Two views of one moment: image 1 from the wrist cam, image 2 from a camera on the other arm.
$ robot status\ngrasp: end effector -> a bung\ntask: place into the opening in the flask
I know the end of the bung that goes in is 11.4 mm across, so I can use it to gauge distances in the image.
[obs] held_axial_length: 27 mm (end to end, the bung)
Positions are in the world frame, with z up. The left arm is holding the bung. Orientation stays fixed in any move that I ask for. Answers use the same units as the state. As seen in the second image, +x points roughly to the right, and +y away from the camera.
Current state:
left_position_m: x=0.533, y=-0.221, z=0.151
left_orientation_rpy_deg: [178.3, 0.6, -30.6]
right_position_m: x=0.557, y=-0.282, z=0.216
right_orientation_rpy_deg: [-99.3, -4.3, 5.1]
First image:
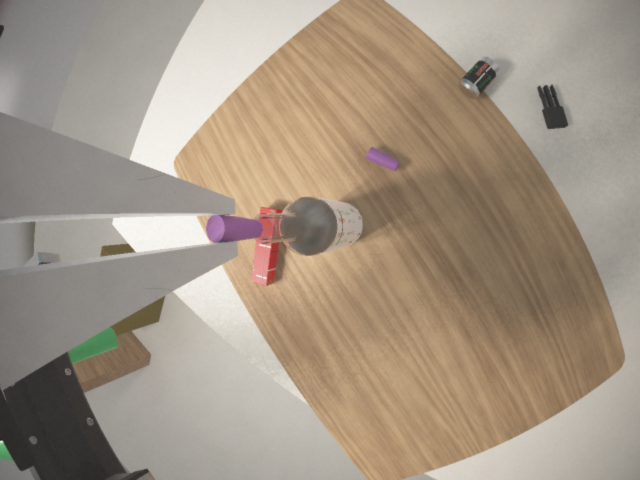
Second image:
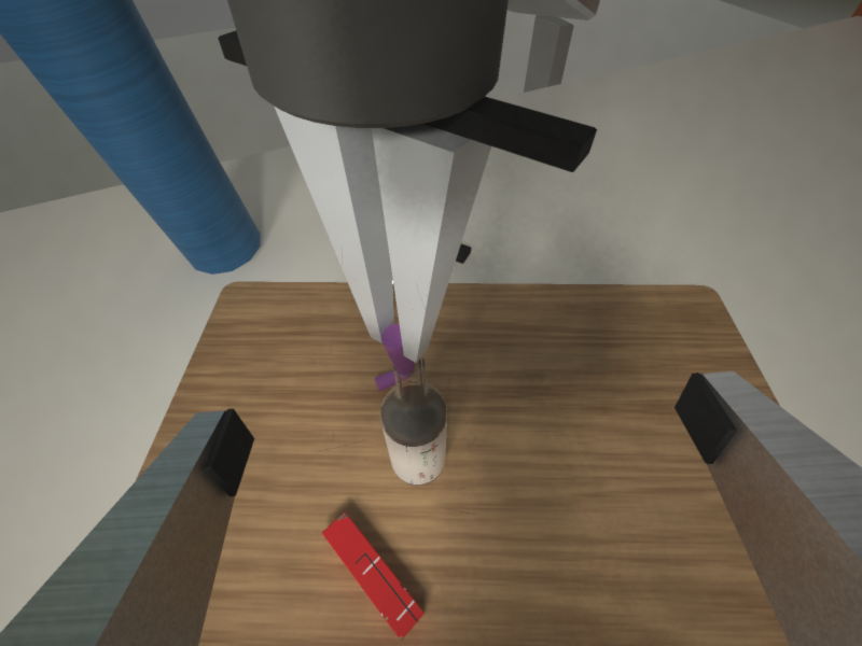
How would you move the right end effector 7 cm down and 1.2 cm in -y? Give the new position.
x=0.557, y=-0.294, z=0.146
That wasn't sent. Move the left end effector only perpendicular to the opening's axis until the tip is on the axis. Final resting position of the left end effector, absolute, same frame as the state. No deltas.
x=0.535, y=-0.218, z=0.151
